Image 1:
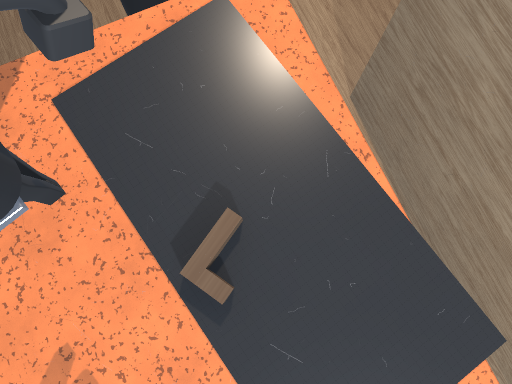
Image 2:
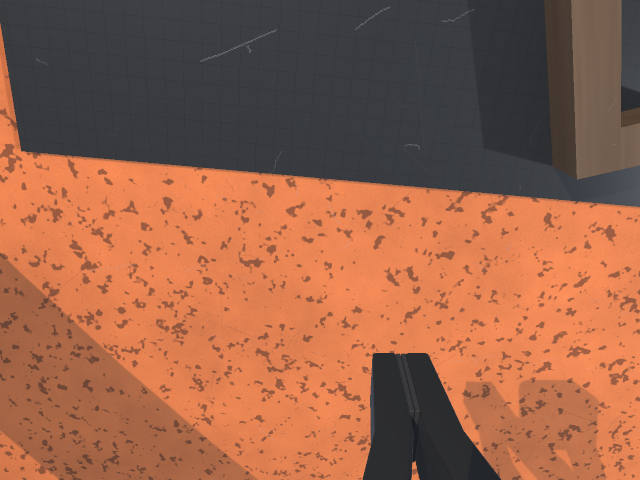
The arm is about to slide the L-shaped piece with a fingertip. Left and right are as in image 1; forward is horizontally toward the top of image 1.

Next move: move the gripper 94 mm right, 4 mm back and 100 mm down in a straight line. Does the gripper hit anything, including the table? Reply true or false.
false
